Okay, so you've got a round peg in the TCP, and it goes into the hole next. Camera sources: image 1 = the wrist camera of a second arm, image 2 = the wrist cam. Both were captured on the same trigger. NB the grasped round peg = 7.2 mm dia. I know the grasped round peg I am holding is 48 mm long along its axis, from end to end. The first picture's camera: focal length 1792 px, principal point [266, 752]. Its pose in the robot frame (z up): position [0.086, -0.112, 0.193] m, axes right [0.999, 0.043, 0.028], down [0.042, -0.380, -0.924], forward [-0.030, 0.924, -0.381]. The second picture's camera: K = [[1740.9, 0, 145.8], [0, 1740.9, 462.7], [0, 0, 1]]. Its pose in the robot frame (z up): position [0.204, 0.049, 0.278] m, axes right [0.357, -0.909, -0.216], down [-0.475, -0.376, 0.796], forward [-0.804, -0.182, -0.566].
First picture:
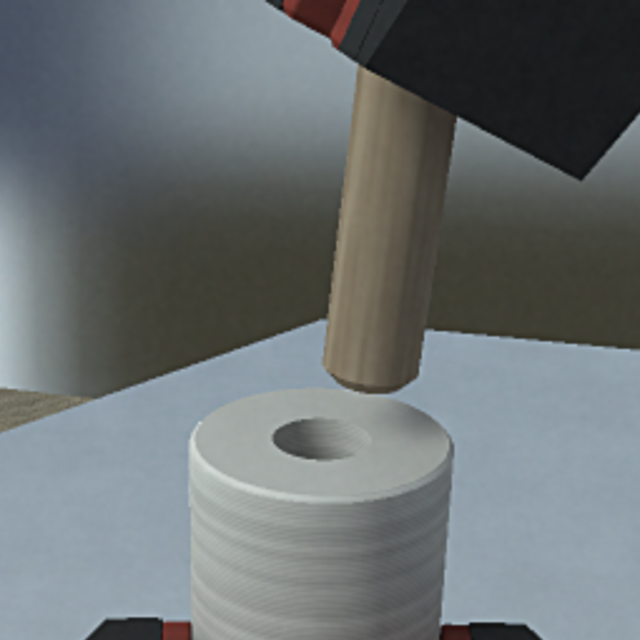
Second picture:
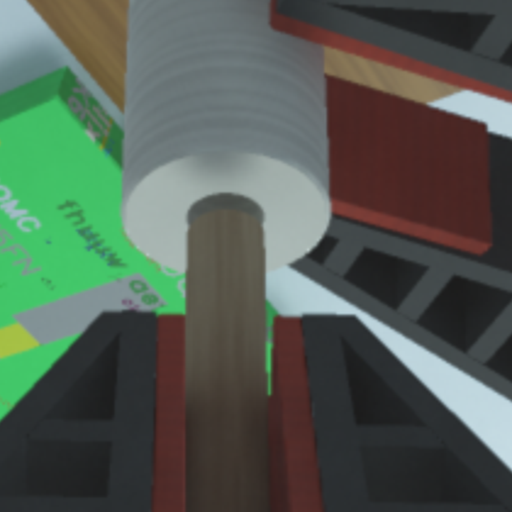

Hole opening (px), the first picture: [321, 438]
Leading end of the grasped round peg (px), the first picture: [368, 381]
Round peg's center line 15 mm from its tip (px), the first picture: [396, 177]
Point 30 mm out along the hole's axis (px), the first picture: [336, 15]
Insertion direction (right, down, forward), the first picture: [-0.01, 0.82, 0.57]
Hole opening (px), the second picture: [225, 218]
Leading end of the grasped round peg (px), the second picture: [225, 228]
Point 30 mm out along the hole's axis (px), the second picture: [225, 492]
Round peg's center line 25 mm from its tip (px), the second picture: [225, 447]
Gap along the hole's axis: 4.1 mm
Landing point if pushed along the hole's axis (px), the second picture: [225, 193]
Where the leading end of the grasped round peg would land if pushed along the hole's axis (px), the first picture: [366, 432]
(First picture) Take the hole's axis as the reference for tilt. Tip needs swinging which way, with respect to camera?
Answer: Away from the camera.
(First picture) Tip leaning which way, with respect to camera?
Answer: Toward the camera.
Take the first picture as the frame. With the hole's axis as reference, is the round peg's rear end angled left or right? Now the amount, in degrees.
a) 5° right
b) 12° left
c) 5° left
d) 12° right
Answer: a
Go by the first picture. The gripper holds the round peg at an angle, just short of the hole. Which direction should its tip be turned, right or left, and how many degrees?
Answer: Right, 5 degrees
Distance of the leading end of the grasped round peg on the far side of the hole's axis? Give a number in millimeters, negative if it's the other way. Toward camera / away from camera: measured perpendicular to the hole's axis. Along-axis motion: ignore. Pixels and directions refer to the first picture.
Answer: 1.4
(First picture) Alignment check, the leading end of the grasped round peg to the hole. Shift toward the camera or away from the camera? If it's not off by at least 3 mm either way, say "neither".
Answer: neither
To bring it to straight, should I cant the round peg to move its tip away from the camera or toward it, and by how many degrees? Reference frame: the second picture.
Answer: Tip toward the camera, 5°
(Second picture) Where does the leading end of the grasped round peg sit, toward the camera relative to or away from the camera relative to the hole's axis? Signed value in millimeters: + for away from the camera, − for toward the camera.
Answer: -3.6
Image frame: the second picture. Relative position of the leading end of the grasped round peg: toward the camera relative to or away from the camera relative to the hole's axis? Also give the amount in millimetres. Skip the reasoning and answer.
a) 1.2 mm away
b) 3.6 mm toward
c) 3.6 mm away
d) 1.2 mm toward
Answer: b
